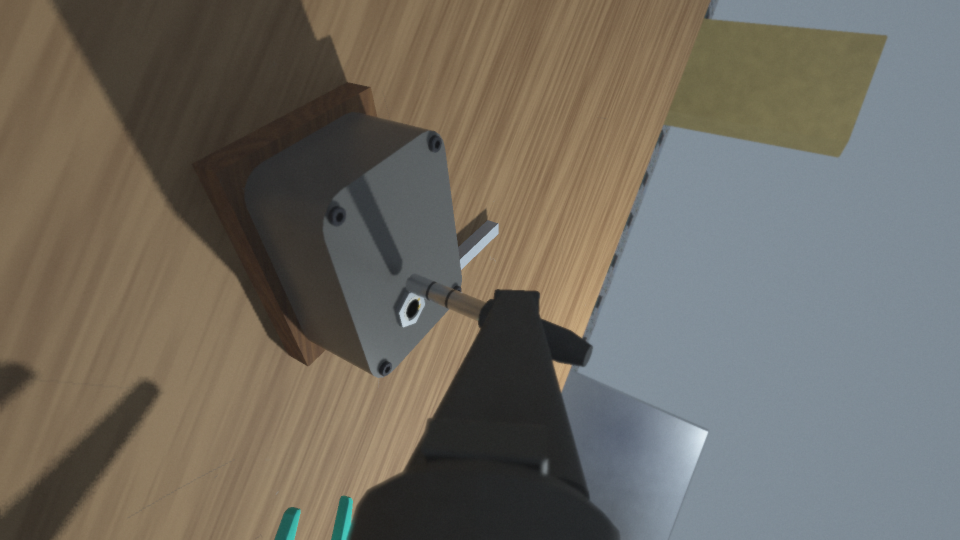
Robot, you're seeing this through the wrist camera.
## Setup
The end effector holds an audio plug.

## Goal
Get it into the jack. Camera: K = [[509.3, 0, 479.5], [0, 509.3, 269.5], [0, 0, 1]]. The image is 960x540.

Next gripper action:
Move the audio plug 0.0079 m down in the image and 0.0110 m away from the camera. Then guide it straight in.
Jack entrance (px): (412, 308)
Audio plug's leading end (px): (410, 281)
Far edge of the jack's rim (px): (417, 310)
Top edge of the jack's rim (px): (416, 299)
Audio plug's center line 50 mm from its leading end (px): (546, 338)
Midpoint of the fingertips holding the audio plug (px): (517, 317)
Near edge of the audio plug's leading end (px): (406, 280)
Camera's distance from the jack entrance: 17.9 cm
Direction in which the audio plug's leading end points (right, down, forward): [-0.84, -0.31, 0.45]
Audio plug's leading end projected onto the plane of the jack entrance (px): (406, 280)
